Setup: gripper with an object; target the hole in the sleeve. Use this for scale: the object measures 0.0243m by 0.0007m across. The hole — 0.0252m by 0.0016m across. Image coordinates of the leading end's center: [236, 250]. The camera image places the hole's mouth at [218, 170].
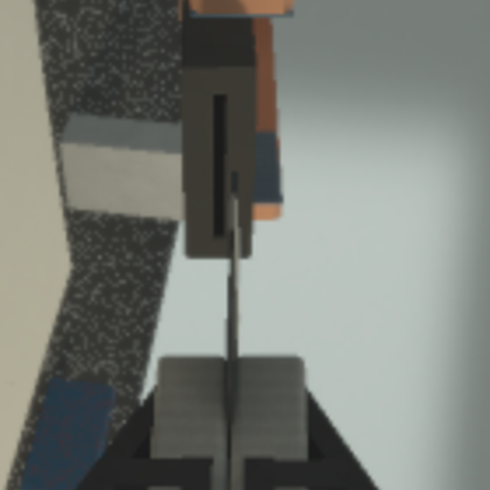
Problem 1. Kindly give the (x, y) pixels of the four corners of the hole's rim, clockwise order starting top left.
[213, 94], [225, 94], [223, 237], [213, 237]
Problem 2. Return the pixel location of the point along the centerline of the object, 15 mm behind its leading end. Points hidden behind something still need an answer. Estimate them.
[233, 341]
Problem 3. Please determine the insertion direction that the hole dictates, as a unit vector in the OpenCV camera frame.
[-0.05, -0.54, 0.84]
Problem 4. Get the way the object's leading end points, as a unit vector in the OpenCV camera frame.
[0.00, -0.53, 0.85]
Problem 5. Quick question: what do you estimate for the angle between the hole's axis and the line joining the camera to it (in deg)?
38
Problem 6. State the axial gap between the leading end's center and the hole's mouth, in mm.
19
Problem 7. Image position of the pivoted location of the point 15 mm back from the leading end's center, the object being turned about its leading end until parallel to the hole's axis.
[240, 341]
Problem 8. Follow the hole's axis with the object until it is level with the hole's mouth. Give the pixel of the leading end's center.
[231, 156]
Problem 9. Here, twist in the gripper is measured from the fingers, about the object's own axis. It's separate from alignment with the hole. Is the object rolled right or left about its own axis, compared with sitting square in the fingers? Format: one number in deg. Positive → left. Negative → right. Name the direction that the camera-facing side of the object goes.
0
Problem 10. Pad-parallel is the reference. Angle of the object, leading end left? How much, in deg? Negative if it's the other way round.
0
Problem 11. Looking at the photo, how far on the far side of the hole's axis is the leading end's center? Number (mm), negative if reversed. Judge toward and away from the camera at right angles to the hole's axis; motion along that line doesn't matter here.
-2
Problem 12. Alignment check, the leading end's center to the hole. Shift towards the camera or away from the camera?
away
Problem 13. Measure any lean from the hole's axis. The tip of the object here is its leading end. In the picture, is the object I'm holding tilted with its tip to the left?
No
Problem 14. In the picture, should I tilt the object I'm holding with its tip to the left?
Yes
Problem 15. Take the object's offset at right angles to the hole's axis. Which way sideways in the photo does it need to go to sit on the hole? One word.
left
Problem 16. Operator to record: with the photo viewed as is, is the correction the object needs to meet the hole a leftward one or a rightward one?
Leftward
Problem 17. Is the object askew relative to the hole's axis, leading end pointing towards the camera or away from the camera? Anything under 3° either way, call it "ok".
ok
